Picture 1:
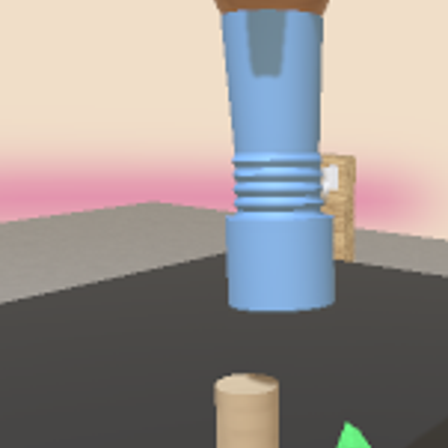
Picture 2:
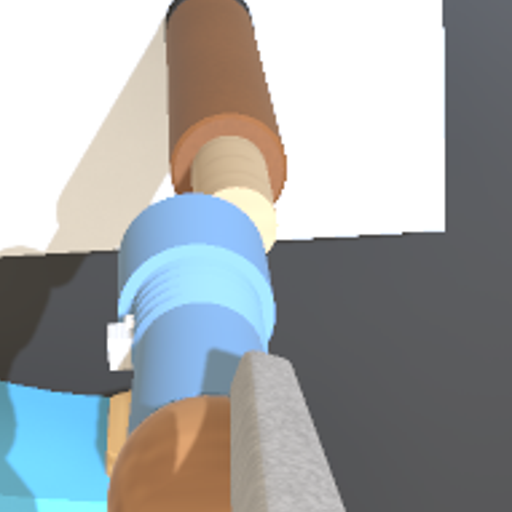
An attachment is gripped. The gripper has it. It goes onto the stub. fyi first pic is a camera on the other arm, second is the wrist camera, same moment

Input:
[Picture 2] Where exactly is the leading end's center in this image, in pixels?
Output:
(191, 259)
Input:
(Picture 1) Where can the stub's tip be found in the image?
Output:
(247, 383)
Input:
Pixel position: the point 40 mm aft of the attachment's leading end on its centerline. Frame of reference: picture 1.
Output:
(272, 32)
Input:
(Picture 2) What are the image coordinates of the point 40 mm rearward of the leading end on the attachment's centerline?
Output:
(207, 453)
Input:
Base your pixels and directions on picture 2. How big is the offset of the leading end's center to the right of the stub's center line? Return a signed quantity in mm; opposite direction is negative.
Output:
-5.4
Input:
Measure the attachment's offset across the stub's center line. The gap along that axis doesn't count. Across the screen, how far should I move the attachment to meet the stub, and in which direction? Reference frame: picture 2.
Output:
5.4 mm to the right
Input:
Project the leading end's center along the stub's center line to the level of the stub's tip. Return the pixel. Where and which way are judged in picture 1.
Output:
(282, 382)
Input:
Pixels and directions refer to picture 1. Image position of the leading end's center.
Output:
(282, 303)
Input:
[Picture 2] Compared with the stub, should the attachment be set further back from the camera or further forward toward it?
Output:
Further back
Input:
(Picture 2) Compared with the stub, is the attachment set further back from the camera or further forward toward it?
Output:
Further forward
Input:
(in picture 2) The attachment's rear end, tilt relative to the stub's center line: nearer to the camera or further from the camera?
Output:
Further
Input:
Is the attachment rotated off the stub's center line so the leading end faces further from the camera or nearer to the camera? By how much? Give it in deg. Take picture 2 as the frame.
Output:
Nearer, 6°
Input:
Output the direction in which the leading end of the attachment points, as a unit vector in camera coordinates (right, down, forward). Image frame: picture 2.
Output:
[-0.02, -0.41, 0.91]
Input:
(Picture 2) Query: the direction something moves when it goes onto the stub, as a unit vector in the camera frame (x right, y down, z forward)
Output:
[0.00, -0.31, 0.95]
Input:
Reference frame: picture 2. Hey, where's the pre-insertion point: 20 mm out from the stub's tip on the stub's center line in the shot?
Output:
(245, 287)
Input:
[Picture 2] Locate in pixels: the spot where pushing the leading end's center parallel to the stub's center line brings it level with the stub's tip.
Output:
(189, 222)
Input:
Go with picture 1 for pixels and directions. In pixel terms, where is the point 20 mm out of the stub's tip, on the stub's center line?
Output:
(245, 257)
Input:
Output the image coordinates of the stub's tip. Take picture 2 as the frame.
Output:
(236, 226)
